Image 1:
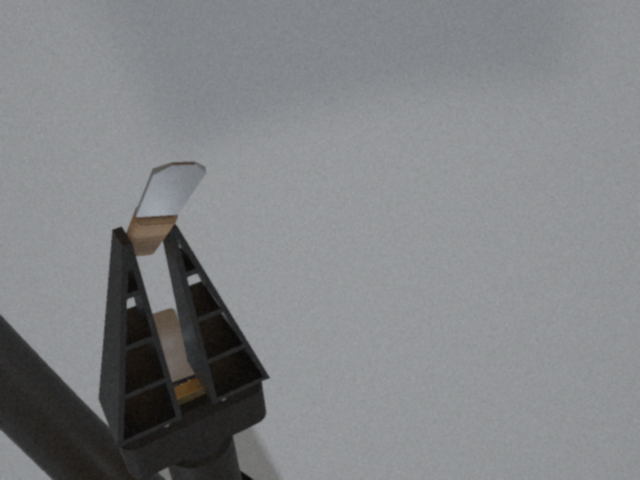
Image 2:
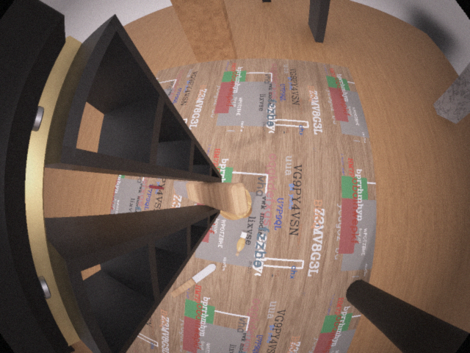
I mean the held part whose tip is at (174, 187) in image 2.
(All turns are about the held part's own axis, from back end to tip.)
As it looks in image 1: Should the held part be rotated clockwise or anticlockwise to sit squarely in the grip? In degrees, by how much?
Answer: Anticlockwise, 15 degrees
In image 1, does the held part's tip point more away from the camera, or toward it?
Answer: Toward
